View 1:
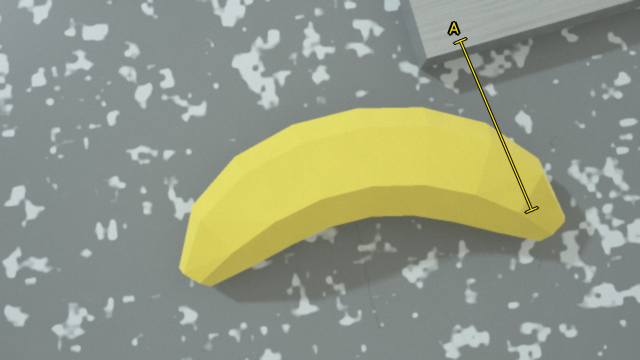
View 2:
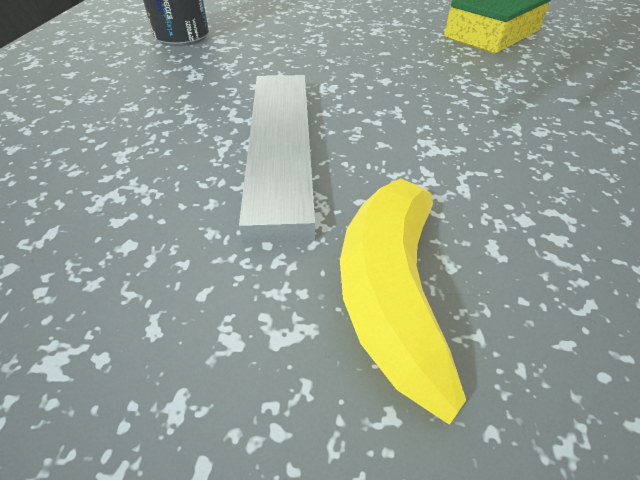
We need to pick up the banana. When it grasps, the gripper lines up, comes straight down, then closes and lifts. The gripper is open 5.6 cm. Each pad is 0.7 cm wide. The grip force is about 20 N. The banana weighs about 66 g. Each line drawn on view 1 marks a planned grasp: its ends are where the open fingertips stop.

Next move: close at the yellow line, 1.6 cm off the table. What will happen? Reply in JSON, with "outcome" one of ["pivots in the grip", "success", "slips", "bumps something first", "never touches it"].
{"outcome": "bumps something first"}

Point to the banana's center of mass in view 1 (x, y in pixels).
(366, 183)
